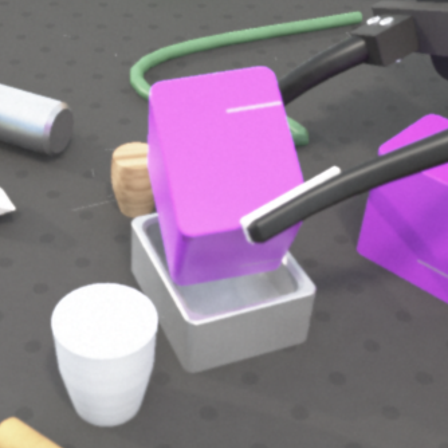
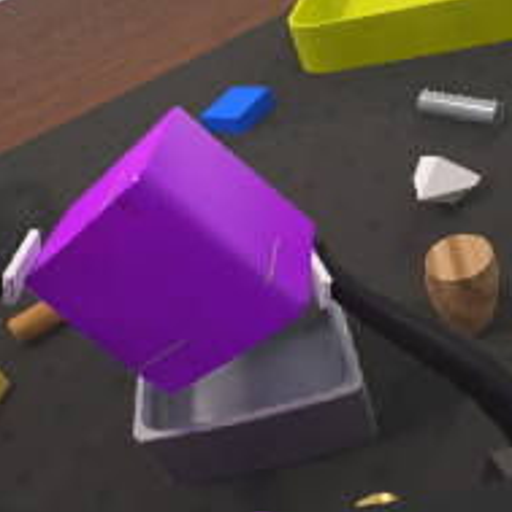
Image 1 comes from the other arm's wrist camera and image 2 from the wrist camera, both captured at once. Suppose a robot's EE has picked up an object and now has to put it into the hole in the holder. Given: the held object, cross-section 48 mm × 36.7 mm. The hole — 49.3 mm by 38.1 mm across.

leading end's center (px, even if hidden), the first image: (213, 210)
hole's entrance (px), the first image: (220, 253)
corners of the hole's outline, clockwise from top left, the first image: (142, 222), (240, 200), (304, 286), (196, 314)
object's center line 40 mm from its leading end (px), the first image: (225, 157)
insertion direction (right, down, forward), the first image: [-0.02, 0.75, 0.66]
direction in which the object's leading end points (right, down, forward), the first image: [-0.04, 0.32, 0.95]
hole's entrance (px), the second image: (239, 354)
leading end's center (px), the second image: (242, 310)
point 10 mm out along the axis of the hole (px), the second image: (226, 330)
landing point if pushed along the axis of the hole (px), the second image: (258, 346)
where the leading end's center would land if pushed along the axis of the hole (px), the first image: (210, 243)
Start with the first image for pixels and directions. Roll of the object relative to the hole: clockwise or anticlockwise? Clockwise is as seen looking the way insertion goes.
clockwise
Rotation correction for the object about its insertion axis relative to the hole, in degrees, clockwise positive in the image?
-9
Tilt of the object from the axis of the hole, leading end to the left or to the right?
left
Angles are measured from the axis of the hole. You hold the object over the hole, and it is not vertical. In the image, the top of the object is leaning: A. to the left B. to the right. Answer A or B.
B
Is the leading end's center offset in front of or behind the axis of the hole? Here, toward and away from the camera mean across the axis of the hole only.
behind
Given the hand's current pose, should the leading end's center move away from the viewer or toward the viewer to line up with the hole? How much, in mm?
toward, 4.4 mm
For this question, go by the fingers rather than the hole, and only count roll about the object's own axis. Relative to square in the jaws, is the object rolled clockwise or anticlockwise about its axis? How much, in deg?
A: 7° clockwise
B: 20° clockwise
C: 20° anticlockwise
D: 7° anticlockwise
B
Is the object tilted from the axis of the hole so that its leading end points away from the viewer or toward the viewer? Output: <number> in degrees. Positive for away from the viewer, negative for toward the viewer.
30
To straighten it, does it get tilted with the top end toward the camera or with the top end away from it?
Top away
